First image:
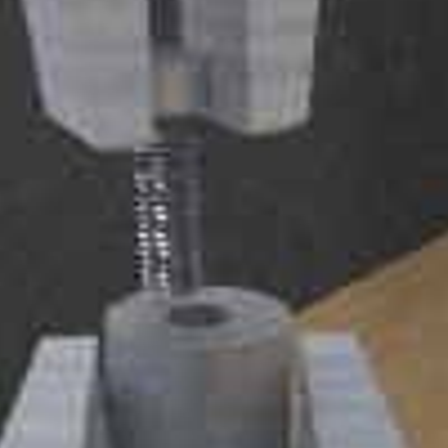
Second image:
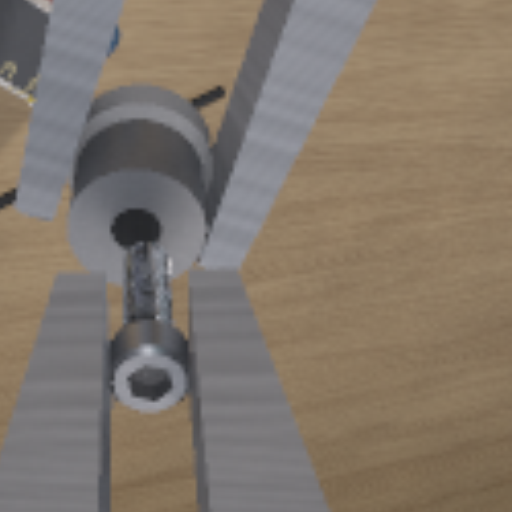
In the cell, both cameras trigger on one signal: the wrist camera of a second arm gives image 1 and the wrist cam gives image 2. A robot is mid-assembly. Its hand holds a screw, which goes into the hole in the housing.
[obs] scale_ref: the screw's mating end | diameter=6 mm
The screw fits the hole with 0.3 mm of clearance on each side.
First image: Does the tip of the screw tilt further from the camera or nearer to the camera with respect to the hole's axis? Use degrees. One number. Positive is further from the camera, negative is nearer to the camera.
1
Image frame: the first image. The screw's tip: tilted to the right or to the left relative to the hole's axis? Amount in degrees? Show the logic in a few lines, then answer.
Tip at [173, 290]
20 mm back along its center line: [162, 91]
If it were straight, that would be at [170, 91]
The difference has a component of 7.8 px to the left
At about 10.48 px/mm, that's 7.8 / 10.48 = 0.7 mm
Its tail end leans asin(0.7 / 20) = 2° that way, so its tip points to the right
So: right, 2°
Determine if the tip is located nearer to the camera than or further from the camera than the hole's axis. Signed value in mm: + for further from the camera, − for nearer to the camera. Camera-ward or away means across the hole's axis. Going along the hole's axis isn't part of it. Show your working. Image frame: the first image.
The first image: tip at [173, 290], hole at [198, 315]
The second image: tip at [146, 259], hole at [136, 230]
Let g be the gap along the axis, d the offset away from the first image's camera, and s the offset to the right in the first image
s ≈ -2.4 mm
In the first image it looks 2.5 mm out along the axis: 0.94 g + 0.34 d = 2.5
In the second image it looks 3.8 mm out along the axis: 0.54 g + 0.81 d - 0.22 s = 3.8
Solving: g = 1.6 mm, d = 3.0 mm
So: 3.0
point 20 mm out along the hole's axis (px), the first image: [195, 112]
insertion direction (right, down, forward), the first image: [0.01, 0.98, 0.21]
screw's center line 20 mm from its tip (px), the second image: [149, 360]
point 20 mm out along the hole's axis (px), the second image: [131, 326]
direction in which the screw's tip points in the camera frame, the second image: [-0.01, -0.44, 0.90]
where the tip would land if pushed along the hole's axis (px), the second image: [146, 253]
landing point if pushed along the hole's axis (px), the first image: [174, 305]
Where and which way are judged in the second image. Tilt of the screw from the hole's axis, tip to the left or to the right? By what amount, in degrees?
left, 2°
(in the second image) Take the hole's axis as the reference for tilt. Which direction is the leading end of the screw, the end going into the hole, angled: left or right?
left
